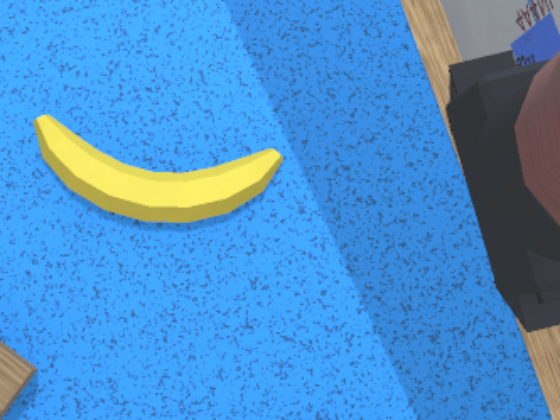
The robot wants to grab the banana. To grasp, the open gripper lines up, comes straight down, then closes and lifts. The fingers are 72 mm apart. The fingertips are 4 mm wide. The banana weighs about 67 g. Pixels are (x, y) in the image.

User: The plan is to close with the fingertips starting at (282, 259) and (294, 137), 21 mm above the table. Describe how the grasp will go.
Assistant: The fingers miss it, and close on air.
